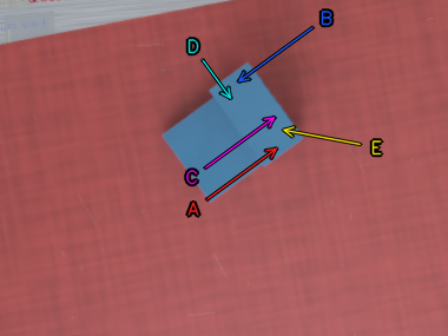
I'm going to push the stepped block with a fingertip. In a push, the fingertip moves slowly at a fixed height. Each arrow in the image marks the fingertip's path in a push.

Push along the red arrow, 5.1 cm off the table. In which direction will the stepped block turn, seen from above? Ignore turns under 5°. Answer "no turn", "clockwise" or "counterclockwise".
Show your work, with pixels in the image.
The push goes from (207, 199) to (276, 148).
In the image, it goes mostly right.
The center of mass is at (248, 122).
The push's line passes below the center of mass.
Pushing right, below the center of mass, turns it counterclockwise.
Answer: counterclockwise
